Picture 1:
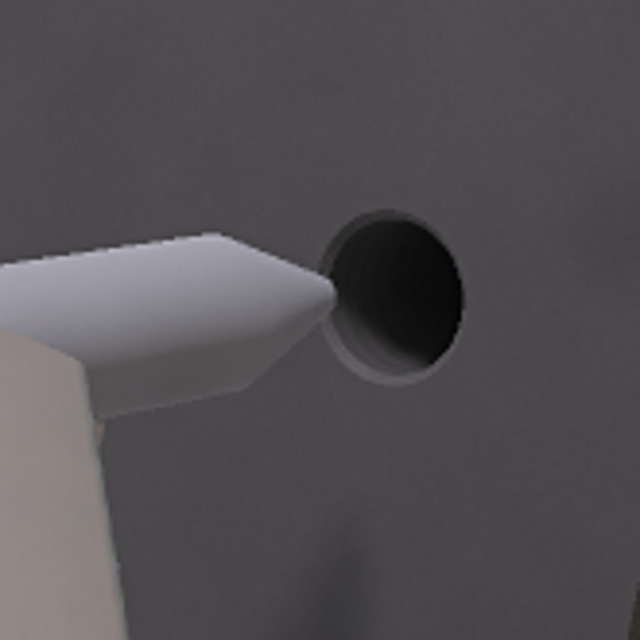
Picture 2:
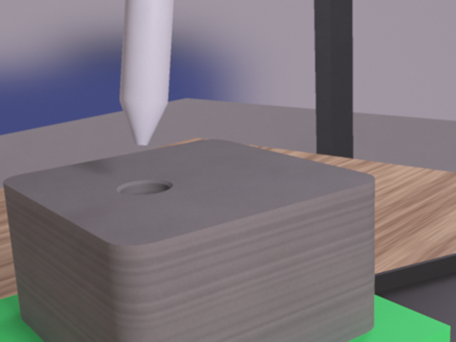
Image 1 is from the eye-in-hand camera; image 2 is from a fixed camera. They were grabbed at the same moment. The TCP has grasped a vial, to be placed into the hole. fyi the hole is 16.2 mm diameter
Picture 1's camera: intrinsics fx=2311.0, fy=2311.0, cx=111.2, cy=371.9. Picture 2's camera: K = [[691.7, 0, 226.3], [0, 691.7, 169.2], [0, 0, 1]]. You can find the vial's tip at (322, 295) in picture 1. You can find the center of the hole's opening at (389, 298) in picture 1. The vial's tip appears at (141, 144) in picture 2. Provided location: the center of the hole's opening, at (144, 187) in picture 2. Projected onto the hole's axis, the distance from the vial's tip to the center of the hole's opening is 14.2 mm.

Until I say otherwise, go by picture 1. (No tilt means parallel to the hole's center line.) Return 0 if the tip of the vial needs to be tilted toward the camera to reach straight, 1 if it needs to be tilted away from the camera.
1
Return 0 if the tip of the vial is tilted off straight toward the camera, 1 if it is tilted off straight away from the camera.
0
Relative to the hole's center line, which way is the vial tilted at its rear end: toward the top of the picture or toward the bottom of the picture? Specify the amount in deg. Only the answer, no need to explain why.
1° down
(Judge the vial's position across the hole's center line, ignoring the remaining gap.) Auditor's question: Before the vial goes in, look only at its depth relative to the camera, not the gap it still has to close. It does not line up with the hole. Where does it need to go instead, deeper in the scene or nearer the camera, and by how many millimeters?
Deeper in the scene, 1.6 mm
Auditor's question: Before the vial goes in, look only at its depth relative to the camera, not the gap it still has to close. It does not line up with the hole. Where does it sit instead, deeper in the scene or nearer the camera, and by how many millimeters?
Nearer the camera, 1.6 mm
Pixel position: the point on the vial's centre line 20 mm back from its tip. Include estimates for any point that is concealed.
(164, 323)
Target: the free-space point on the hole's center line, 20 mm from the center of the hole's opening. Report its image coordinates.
(277, 316)
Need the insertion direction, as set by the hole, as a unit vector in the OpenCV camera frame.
[0.62, -0.11, 0.77]
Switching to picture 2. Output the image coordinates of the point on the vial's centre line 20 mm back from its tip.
(144, 80)
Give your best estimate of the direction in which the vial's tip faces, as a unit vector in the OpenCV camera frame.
[-0.06, 1.00, 0.05]
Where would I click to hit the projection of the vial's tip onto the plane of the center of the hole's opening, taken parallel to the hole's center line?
(144, 188)
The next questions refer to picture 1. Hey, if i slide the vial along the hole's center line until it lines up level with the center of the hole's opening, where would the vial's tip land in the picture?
(400, 283)
